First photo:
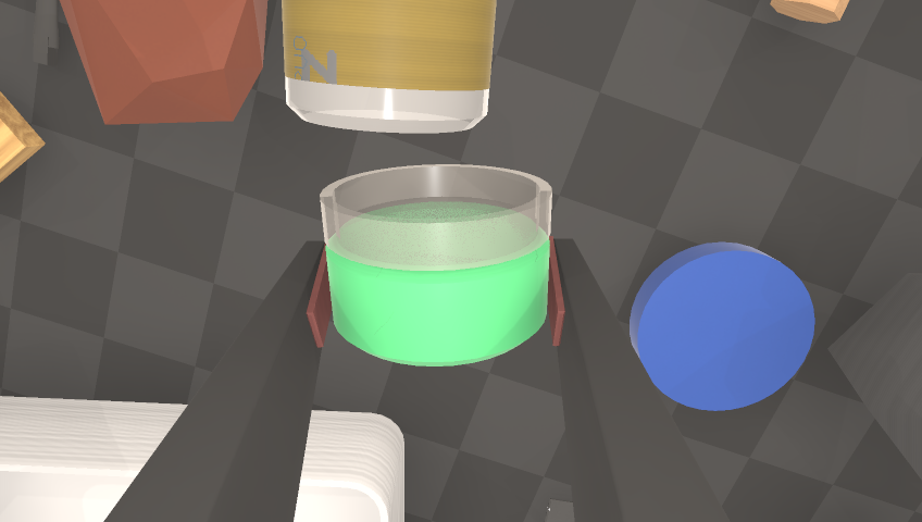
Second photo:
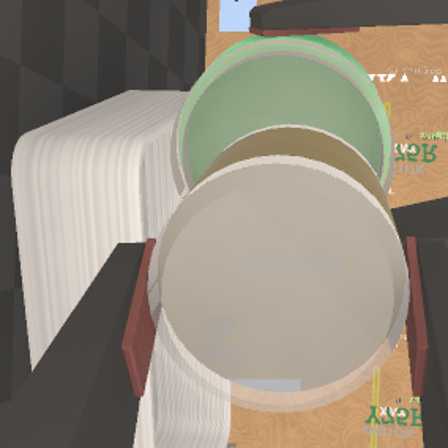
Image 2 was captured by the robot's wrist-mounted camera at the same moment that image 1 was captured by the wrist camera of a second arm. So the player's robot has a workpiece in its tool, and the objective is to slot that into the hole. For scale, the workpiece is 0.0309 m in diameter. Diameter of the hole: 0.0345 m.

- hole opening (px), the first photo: (436, 188)
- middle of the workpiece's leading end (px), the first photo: (388, 120)
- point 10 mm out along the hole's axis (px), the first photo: (434, 127)
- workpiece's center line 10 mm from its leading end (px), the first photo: (390, 52)
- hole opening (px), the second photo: (282, 158)
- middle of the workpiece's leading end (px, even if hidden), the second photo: (291, 219)
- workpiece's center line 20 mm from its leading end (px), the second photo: (285, 253)
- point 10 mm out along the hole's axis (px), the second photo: (280, 173)
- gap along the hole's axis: 11.5 mm
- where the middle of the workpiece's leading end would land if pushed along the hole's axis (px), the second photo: (292, 198)
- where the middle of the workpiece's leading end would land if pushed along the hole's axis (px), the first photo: (393, 191)
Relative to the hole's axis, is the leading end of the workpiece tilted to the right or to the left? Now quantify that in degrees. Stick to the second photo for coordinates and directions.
right, 2°
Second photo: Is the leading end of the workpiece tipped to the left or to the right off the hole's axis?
right
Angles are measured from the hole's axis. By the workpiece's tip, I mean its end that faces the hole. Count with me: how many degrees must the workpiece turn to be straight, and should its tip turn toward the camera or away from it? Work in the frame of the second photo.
4 degrees, toward the camera.
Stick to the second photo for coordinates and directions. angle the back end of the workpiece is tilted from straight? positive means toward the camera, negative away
+4°
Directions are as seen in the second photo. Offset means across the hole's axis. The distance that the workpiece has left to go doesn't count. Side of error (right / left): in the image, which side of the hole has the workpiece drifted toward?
Right
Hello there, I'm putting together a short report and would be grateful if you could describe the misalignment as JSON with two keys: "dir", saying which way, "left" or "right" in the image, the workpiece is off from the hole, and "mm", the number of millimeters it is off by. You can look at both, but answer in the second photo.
{"dir": "right", "mm": 2.4}
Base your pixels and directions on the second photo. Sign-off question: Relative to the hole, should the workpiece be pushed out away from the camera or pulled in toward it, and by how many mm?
In toward the camera, 6.9 mm
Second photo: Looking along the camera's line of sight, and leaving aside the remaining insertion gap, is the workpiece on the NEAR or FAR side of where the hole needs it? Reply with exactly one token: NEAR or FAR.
FAR
